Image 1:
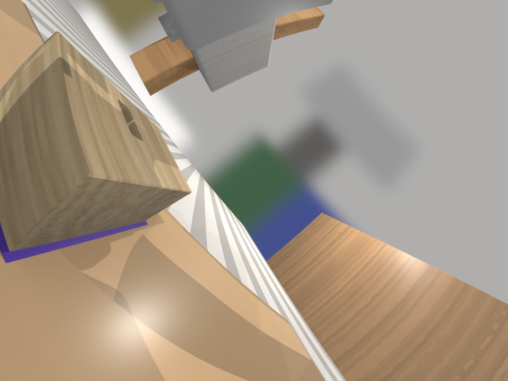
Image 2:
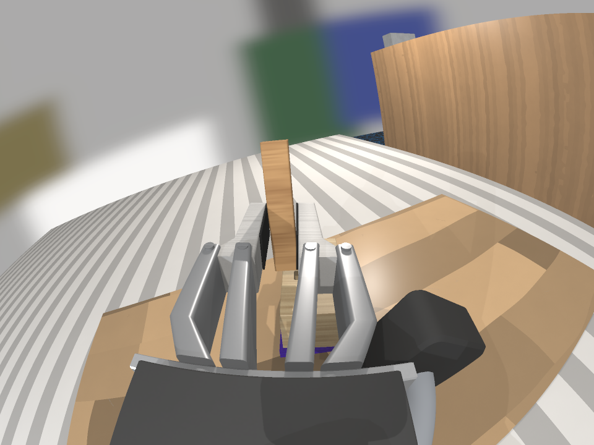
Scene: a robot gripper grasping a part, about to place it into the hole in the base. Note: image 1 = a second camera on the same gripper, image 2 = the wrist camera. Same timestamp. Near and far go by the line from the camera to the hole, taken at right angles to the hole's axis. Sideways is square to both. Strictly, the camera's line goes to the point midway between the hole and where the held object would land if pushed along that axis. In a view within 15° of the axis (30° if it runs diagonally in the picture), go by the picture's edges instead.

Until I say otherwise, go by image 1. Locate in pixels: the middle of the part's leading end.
(139, 75)
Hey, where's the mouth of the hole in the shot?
(130, 120)
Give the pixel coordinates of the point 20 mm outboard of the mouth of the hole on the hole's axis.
(180, 89)
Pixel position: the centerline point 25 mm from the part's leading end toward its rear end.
(203, 43)
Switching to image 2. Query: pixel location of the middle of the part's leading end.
(287, 266)
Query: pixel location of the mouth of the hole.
(305, 274)
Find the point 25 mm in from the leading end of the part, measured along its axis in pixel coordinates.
(283, 230)
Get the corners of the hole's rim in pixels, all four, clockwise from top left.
(294, 270), (316, 269), (317, 279), (293, 280)
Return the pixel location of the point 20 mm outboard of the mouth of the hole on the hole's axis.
(304, 249)
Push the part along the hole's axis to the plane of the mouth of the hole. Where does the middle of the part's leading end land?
(287, 279)
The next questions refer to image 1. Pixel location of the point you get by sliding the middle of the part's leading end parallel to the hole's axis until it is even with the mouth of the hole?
(115, 91)
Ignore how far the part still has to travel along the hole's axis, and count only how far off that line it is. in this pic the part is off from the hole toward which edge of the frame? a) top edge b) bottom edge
a
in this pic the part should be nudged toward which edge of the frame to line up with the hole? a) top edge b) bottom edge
b
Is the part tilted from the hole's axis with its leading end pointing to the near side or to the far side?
near side
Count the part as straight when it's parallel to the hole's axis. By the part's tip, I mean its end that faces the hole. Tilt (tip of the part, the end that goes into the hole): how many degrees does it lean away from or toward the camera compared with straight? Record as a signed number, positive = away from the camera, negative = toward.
-6°
